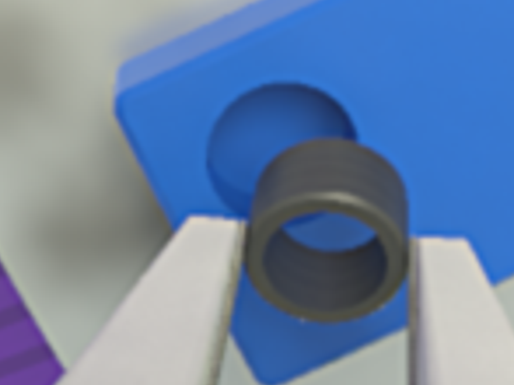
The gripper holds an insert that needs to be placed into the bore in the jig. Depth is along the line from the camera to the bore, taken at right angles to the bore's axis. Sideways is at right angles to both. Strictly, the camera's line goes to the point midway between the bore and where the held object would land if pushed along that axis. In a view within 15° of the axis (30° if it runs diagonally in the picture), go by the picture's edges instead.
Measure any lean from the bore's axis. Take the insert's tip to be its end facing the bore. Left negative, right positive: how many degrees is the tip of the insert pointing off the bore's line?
16°

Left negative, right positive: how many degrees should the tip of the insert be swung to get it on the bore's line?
-16°

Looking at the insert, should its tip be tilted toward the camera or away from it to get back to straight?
away

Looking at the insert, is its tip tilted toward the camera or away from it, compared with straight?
toward

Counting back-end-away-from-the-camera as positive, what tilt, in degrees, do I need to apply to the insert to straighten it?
-8 degrees

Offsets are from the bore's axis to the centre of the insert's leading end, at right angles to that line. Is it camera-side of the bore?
No.

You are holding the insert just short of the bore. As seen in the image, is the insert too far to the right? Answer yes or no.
Yes
